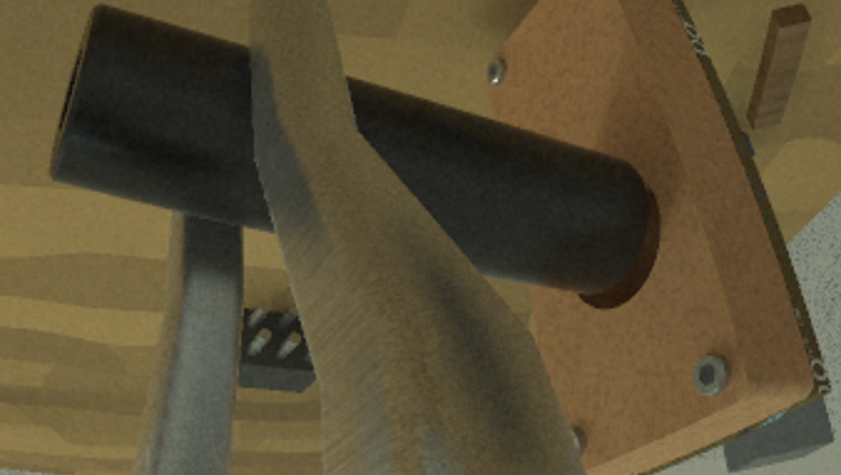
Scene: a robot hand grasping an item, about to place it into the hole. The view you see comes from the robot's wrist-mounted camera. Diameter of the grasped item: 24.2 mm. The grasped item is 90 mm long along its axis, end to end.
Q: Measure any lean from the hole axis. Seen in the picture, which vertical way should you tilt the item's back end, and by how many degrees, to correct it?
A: Down, 2°
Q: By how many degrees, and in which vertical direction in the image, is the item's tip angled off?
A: 2° down
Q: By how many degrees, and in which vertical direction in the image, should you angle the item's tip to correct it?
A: 2° up
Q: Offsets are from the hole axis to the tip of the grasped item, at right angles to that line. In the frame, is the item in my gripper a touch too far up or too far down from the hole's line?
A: up
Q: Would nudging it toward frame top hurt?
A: Yes
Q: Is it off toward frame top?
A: Yes
